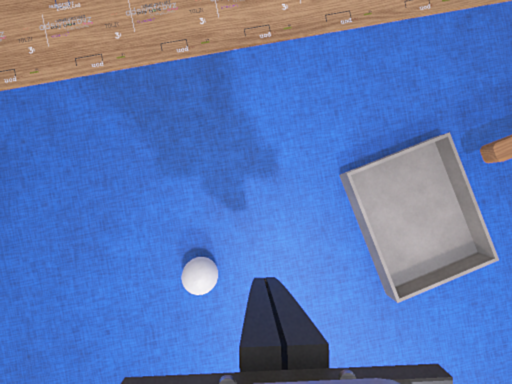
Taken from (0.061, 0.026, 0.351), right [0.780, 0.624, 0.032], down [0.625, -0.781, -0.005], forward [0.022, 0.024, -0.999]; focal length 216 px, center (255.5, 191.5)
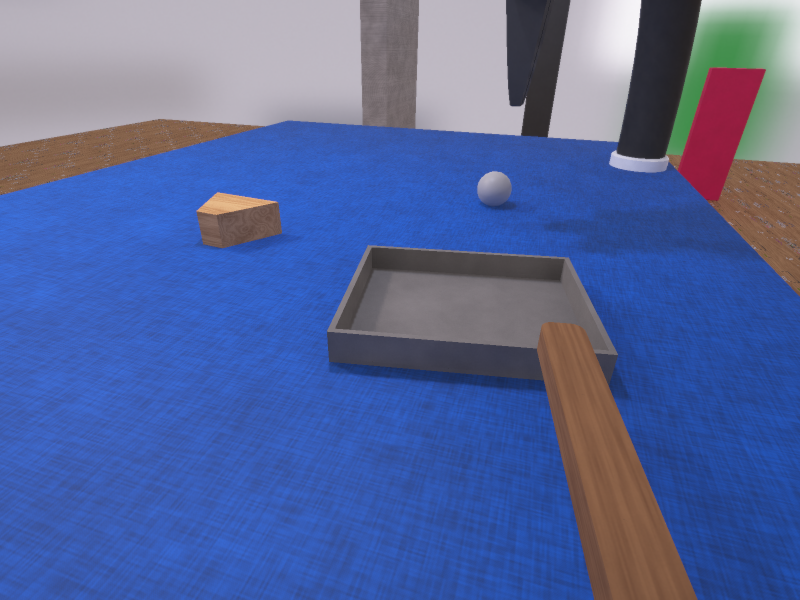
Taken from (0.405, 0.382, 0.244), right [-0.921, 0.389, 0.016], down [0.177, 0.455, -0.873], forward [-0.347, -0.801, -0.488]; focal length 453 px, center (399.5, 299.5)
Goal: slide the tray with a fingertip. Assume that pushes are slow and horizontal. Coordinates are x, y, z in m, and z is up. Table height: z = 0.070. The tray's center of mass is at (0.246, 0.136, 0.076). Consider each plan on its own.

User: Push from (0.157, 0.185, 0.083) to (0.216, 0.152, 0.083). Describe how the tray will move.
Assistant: It slides along with almost no turn.

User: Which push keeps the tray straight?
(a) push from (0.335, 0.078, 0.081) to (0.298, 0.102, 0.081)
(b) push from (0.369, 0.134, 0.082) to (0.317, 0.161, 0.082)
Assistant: (a)
